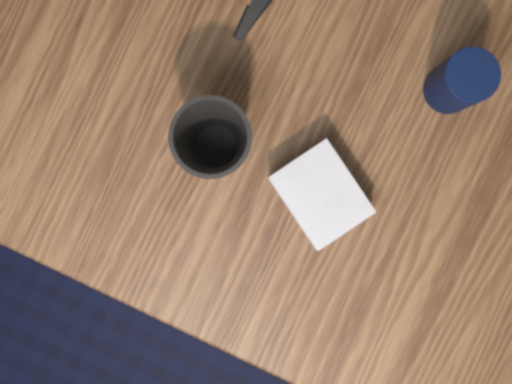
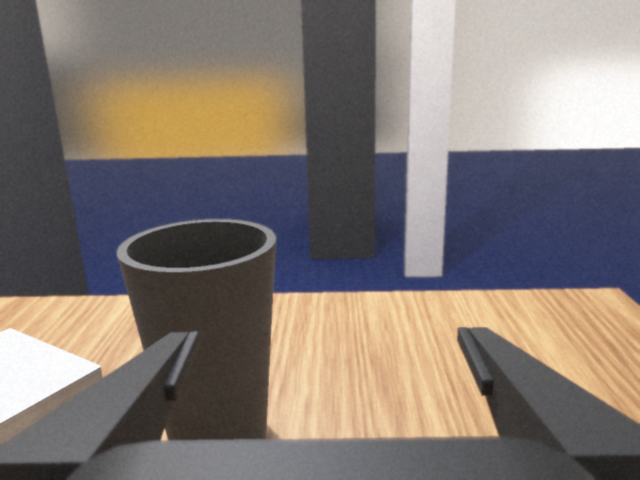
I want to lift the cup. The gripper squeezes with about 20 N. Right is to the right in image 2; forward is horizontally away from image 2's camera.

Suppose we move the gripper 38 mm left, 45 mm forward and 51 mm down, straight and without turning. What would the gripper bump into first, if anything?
Nothing
